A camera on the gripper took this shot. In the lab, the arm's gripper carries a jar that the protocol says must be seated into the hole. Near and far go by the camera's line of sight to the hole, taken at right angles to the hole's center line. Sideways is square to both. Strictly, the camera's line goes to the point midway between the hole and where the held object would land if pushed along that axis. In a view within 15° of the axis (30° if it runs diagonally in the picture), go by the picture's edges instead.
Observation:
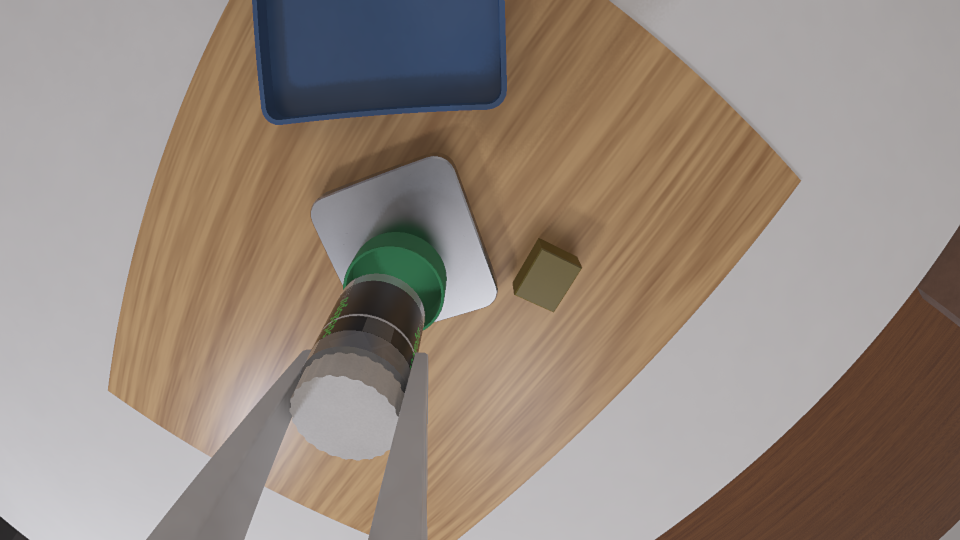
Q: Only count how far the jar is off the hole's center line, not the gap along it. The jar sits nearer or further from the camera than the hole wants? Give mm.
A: Nearer, 6 mm.
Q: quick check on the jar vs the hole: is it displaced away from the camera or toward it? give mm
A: toward the camera, 6 mm
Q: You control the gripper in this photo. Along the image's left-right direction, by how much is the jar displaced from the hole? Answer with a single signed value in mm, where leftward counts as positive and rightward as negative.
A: +2 mm
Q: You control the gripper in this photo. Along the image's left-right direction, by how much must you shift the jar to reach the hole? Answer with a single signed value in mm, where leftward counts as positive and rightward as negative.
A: -2 mm
